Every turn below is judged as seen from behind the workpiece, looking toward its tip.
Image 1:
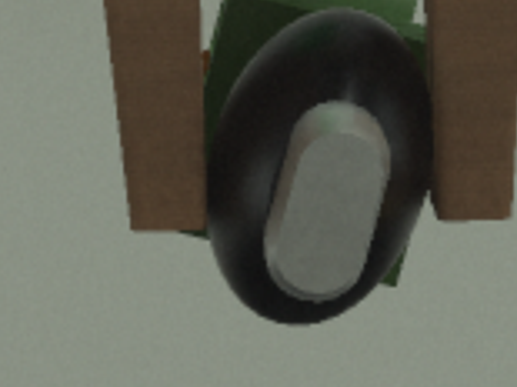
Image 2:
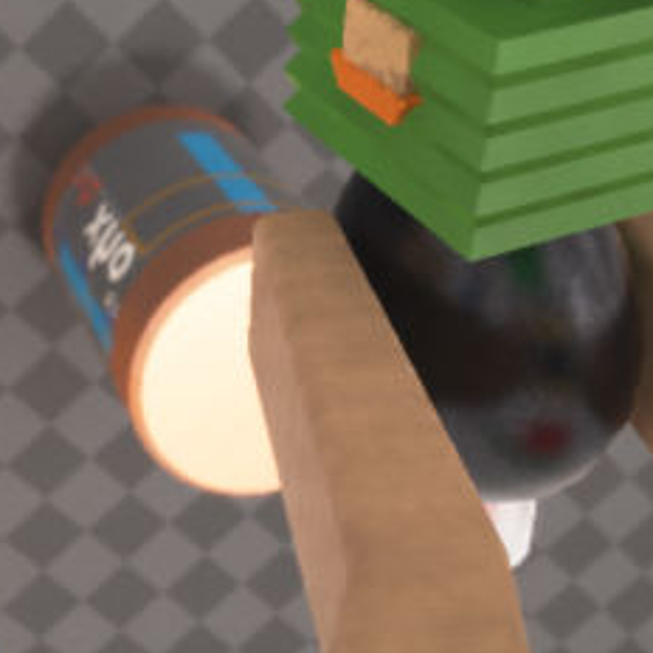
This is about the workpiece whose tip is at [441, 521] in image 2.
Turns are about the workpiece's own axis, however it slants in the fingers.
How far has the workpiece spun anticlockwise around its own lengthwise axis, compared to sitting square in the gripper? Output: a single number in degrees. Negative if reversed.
16.7

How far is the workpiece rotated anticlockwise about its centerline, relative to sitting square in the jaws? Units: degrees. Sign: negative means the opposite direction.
16.7

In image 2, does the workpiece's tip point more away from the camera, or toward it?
Away
